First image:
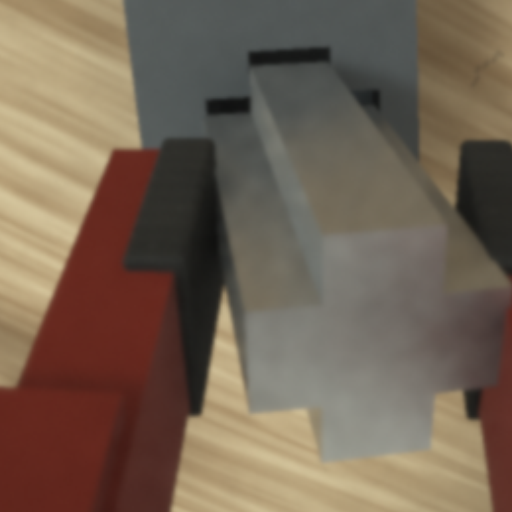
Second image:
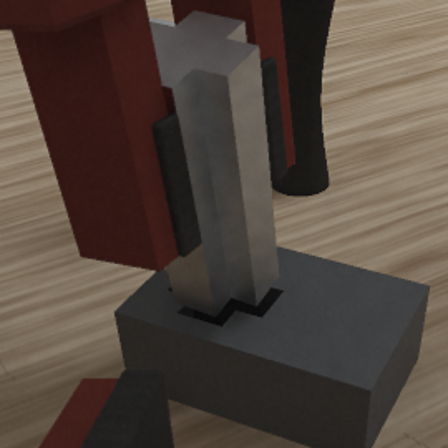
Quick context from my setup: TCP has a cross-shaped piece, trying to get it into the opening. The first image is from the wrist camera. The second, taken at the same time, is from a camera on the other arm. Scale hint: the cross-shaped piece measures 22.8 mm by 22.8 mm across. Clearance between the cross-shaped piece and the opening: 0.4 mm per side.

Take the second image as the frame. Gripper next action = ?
Swing the cross-shaped piece's back end 4.2 degrees right and 8.6 degrees farther from the camera, pivoting on its leading end. Twist it 3.0 degrees counterclockwise, as seen from its back end. Move the cross-shaped piece 0.9 mm closer to the camera. Then guide it straight in.
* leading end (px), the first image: (290, 146)
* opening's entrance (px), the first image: (294, 132)
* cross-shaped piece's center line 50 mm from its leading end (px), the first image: (378, 345)
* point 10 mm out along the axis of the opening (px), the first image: (293, 159)
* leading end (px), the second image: (222, 275)
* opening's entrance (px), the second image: (225, 290)
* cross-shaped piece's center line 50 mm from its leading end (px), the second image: (184, 53)
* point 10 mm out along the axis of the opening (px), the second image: (222, 251)
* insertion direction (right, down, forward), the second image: [-0.02, 0.72, 0.70]
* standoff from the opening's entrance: 3.3 mm
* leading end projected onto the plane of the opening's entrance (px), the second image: (223, 288)
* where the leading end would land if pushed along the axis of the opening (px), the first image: (290, 137)
